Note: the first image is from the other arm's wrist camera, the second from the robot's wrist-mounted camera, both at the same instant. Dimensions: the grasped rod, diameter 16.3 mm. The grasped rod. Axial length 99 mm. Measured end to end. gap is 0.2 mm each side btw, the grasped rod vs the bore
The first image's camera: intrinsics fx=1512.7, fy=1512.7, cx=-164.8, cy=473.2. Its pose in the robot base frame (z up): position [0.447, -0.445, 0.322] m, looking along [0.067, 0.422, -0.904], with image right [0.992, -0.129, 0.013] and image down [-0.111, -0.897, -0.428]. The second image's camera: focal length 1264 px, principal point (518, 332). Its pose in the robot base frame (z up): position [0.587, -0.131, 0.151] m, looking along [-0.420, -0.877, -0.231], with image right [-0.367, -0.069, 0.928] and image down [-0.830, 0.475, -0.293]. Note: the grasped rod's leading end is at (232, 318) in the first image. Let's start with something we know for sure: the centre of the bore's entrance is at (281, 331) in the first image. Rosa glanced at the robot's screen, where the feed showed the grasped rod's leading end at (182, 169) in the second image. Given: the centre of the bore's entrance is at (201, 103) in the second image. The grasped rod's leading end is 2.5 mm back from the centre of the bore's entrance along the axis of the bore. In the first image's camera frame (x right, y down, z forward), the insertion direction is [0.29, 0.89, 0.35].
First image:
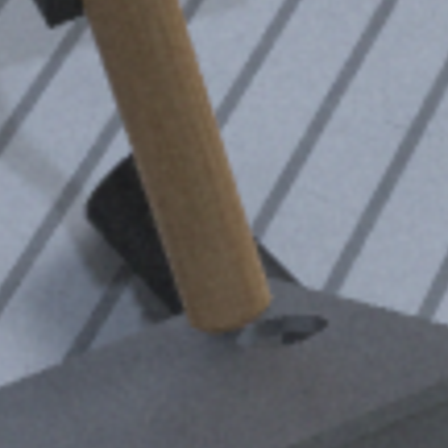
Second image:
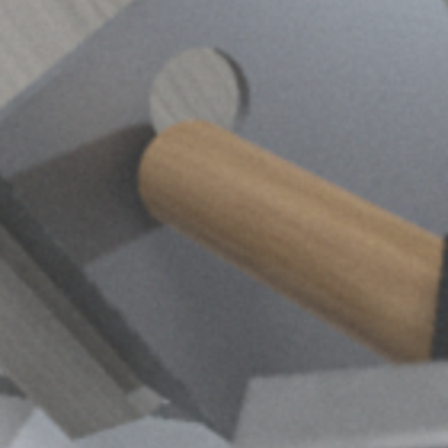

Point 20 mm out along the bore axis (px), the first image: (262, 231)
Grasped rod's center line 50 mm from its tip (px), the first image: (154, 75)
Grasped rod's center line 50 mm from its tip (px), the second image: (395, 289)

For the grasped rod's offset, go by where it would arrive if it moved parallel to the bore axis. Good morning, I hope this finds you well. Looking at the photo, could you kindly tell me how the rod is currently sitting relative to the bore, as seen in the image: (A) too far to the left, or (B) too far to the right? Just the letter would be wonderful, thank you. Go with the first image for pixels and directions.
A

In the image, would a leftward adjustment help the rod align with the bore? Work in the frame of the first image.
No

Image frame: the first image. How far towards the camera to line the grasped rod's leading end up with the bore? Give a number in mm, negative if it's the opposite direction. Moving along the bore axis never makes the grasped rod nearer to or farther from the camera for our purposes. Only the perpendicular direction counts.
5.8

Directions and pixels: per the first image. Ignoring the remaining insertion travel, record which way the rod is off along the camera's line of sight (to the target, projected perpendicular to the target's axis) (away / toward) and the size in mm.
Away, 5.8 mm

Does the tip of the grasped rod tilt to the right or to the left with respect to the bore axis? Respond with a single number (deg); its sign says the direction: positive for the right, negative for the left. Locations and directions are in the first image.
6

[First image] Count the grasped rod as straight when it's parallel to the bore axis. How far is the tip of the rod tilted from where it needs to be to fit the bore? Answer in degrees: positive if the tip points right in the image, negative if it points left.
+6°
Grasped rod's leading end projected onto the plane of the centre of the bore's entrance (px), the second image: (173, 166)
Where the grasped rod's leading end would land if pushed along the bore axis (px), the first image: (235, 330)

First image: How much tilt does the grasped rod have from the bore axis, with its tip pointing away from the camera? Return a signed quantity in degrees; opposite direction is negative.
1
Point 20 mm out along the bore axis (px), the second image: (274, 128)

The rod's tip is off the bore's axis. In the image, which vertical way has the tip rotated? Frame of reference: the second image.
Up

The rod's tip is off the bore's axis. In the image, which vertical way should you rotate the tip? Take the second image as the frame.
Down
